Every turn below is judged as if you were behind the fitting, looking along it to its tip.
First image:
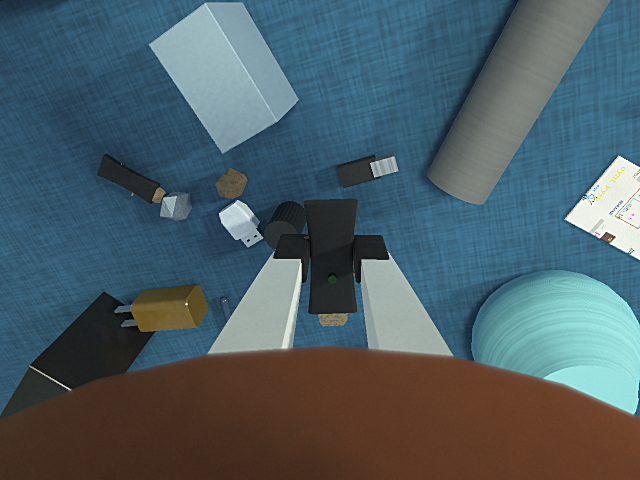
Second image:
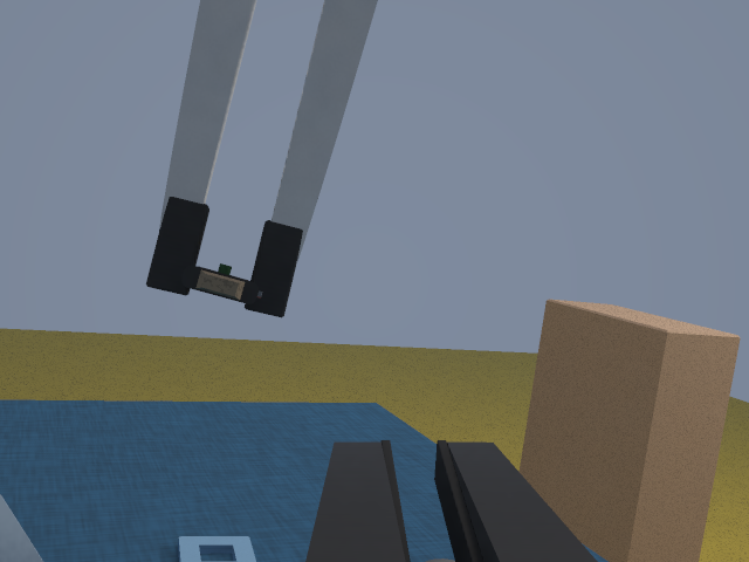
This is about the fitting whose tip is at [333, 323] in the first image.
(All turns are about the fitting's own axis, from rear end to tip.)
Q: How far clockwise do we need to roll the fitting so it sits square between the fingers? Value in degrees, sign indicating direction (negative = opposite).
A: 2
